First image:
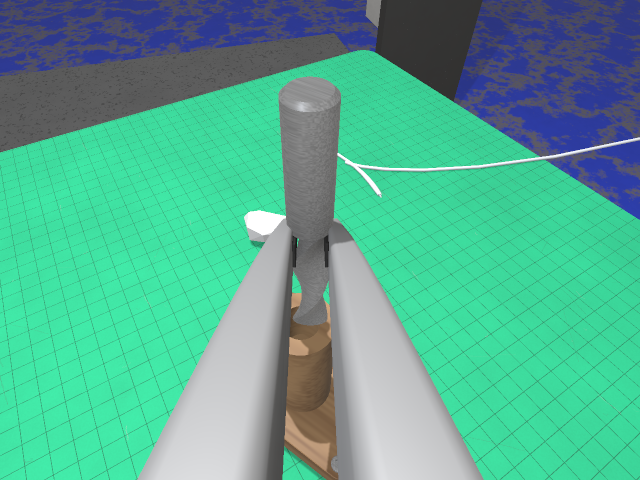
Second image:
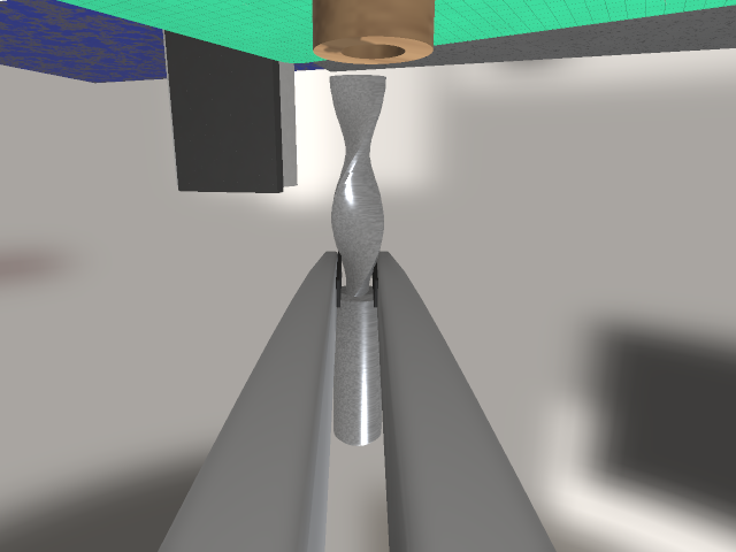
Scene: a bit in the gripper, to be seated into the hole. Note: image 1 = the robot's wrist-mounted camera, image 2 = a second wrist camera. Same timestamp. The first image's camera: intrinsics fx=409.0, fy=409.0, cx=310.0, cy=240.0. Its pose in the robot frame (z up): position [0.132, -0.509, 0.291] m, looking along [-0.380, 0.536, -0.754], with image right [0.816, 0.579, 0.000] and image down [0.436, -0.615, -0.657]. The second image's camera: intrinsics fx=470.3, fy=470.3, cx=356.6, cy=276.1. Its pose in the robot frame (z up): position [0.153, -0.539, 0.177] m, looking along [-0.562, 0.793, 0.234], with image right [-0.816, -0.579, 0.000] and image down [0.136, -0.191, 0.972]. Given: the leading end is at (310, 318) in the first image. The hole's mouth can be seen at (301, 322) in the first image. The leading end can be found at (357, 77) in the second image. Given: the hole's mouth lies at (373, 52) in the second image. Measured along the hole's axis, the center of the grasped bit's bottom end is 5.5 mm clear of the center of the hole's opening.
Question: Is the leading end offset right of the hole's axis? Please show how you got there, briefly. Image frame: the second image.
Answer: Leading end at (357, 77), hole at (373, 52)
Gap along the axis ≈ 5.5 mm
Pushed straight in, it lands at (357, 50)
Its miss has a component of 15.3 px left
Scale that way ≈ 4.46 px/mm
Offset = 15.3 / 4.46 = 3.4 mm
So: no

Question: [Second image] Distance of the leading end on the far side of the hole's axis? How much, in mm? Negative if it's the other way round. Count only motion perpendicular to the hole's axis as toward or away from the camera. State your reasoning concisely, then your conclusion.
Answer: The second image: leading end at (357, 77), hole at (373, 52)
The first image: leading end at (310, 318), hole at (301, 322)
Let g be the gap along the axis, d the offset away from the second image's camera, and s the offset to the right in the second image
s ≈ -3.4 mm
In the second image it looks 5.1 mm out along the axis: 0.98 g + 0.21 d = 5.1
In the first image it looks 1.3 mm out along the axis: 0.5 g + 0.87 d + 0.03 s = 1.3
Solving: g = 5.5 mm, d = -1.6 mm
So: -1.6

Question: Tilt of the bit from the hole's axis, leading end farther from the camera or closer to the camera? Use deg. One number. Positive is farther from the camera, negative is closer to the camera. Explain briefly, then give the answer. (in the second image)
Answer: If it were straight, the bit would be seen about 81° from end-on
It's seen about 81° from end-on
Its back end leans 81 - 81 = 0°
So: 0
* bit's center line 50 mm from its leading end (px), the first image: (309, 225)
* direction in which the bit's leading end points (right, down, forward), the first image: [0.00, 0.66, 0.75]
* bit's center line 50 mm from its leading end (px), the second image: (357, 291)
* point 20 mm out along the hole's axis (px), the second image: (372, 144)
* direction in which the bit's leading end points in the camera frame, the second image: [0.00, -0.97, -0.23]
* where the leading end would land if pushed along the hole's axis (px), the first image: (310, 326)
